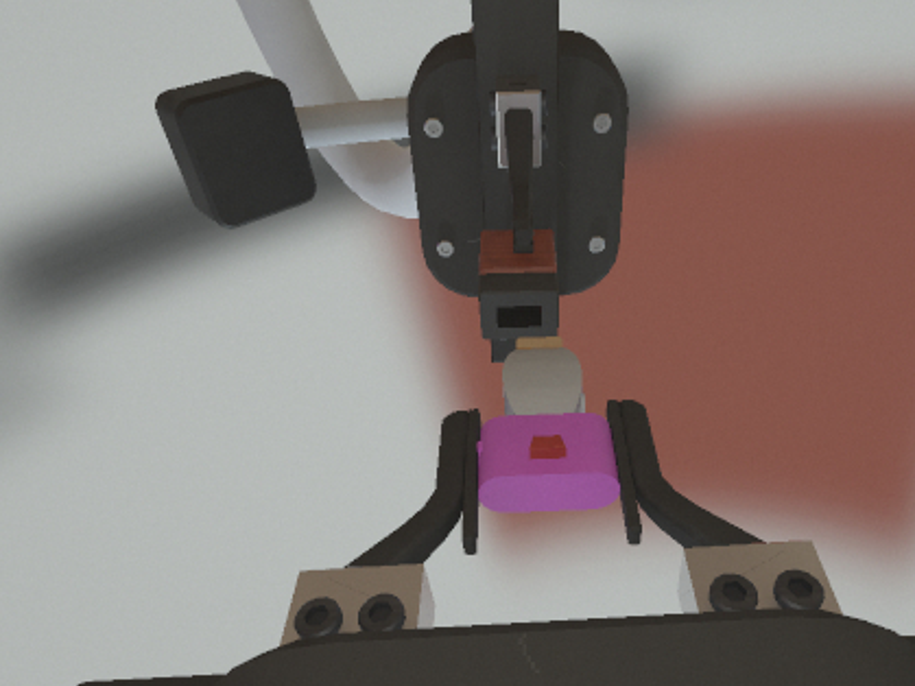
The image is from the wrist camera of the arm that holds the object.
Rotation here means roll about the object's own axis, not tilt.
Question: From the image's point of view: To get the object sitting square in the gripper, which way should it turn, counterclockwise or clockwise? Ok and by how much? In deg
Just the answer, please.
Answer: counterclockwise, 2 degrees
